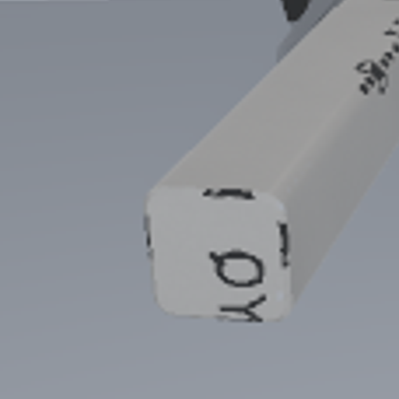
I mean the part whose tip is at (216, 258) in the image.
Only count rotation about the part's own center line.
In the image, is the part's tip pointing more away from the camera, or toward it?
toward
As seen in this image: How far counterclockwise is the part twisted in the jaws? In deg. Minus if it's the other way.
-17
